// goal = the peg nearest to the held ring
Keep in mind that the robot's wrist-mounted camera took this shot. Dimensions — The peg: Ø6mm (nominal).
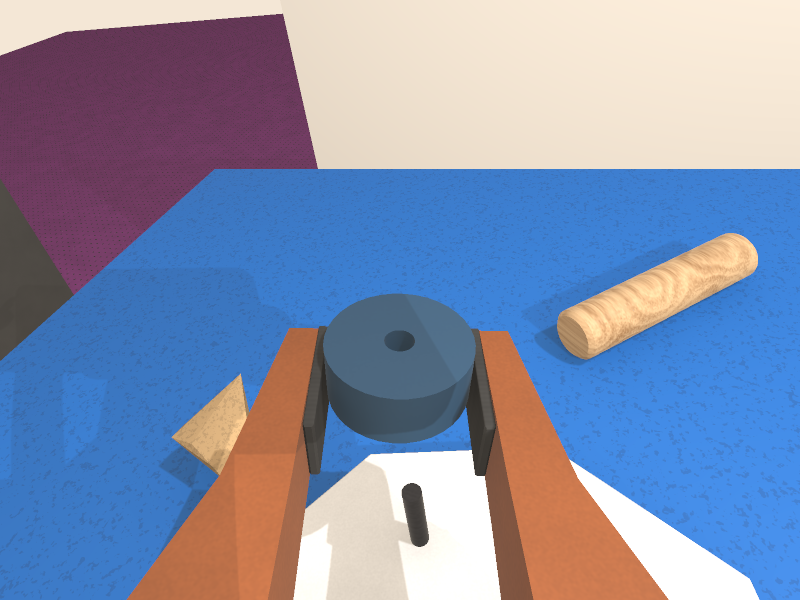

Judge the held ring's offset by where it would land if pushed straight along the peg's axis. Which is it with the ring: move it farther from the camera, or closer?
Move it closer to the camera, 1.0 mm.
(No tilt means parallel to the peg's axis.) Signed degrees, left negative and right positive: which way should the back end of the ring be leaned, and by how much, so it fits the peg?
-8°
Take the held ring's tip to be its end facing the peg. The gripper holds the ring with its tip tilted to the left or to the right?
The tip is tilted to the left.
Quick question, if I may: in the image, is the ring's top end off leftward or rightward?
It is off 8° rightward.
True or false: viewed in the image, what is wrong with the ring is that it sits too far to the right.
True
